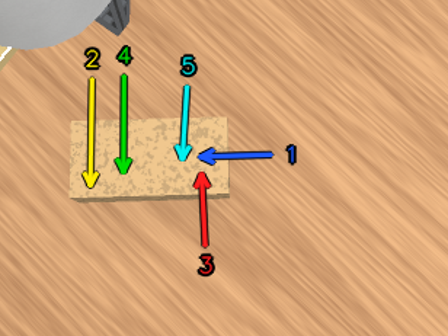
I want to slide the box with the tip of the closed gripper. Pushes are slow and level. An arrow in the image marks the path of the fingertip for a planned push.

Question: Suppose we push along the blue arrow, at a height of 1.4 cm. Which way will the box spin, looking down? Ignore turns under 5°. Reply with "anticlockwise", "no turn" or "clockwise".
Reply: no turn
